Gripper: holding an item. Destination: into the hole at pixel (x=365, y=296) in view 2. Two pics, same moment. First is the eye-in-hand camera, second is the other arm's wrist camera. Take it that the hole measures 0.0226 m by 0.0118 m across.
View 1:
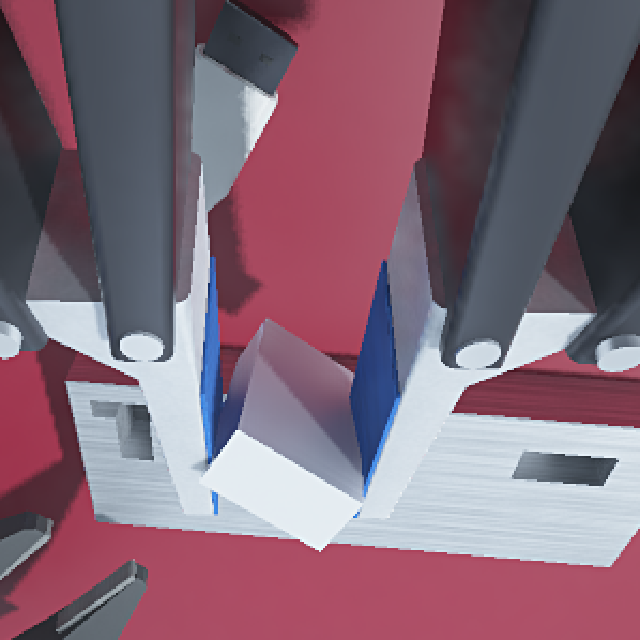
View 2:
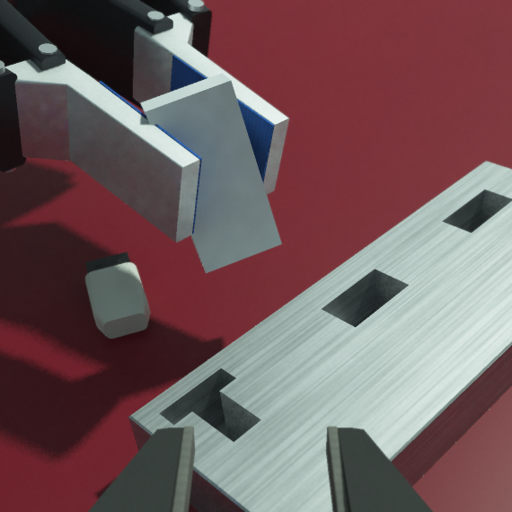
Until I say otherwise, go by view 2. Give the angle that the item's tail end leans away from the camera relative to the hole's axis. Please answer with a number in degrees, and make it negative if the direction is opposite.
9
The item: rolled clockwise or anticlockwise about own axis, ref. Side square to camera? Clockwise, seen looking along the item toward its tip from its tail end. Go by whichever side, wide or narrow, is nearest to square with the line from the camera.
Anticlockwise
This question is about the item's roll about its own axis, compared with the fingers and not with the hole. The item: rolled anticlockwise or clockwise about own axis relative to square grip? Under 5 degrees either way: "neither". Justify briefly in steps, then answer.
Across its tip, its midline runs from [202, 265] to [276, 237]
Square in the fingers, that would run from [211, 271] to [266, 232]
So it's rolled about 31° clockwise
So: Clockwise
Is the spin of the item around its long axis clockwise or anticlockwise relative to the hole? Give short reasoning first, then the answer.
Across its tip, its midline runs from [202, 265] to [276, 237]
Matched to the hole, that would run from [210, 271] to [267, 232]
So it's rolled about 29° clockwise
So: Clockwise
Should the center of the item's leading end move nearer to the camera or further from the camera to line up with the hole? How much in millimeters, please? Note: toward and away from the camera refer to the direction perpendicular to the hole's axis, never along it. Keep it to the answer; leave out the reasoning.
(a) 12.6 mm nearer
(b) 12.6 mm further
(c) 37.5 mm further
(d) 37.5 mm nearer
a
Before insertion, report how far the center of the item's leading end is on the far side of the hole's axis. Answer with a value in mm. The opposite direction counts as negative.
12.6
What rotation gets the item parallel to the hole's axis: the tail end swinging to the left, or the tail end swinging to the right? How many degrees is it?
Right, 11 degrees
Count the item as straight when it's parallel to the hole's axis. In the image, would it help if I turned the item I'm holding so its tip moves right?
No
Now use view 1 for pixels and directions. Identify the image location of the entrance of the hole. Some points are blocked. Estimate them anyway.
[347, 450]
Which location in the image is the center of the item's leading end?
[297, 367]
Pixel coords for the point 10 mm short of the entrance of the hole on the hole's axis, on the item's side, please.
[347, 480]
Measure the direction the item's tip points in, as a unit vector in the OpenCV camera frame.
[0.10, -0.52, 0.85]
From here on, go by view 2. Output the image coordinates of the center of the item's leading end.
[239, 251]
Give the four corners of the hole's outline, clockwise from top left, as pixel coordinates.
[320, 309], [374, 268], [409, 284], [355, 327]
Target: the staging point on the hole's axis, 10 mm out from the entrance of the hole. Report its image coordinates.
[365, 266]
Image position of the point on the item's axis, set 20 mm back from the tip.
[216, 185]
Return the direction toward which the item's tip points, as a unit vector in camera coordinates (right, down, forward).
[0.28, 0.82, 0.50]
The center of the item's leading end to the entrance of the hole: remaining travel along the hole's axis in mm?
9.2 mm
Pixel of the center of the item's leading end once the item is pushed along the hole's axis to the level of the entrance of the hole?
[243, 277]
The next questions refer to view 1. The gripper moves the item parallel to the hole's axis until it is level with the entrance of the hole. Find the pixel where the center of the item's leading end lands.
[298, 340]
